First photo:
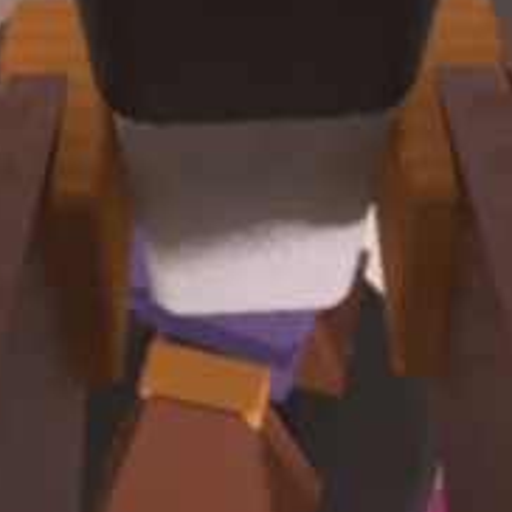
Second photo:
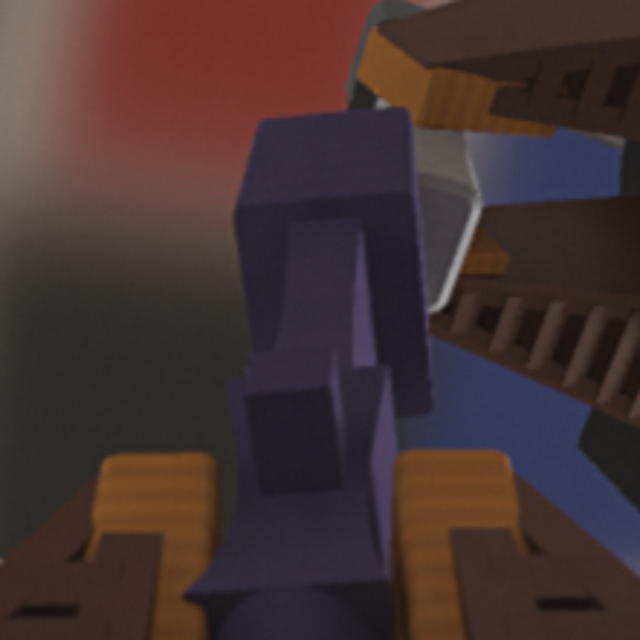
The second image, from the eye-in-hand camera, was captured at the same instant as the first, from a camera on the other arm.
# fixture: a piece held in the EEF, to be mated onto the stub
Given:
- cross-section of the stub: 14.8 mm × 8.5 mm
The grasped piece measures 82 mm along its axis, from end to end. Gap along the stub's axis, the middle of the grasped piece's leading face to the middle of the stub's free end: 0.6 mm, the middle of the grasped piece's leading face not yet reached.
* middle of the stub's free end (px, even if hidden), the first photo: (250, 260)
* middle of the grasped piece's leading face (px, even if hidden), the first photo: (220, 157)
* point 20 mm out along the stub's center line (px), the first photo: (249, 329)
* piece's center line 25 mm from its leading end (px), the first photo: (224, 246)
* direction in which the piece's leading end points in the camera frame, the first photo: [0.07, -0.34, -0.94]
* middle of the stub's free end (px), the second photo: (423, 248)
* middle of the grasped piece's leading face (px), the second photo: (344, 212)
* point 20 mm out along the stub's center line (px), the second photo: (439, 346)
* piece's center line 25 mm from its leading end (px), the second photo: (335, 330)
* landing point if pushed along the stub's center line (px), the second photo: (344, 209)
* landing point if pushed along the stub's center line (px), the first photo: (220, 154)

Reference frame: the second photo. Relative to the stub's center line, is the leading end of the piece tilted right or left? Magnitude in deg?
2° right

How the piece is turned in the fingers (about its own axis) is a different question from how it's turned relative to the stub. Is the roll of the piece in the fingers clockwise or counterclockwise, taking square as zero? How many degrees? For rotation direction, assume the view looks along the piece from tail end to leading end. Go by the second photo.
7° counterclockwise

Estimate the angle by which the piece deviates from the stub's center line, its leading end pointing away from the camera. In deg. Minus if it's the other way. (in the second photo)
1

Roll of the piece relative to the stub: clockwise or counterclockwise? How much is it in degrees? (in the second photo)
22° counterclockwise

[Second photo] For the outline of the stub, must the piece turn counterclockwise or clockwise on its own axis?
clockwise

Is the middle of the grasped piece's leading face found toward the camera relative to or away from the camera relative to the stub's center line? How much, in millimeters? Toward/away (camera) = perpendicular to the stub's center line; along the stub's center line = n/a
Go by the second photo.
5 mm toward

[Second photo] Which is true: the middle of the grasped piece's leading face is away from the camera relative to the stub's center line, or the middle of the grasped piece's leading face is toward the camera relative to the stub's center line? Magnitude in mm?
5 mm toward
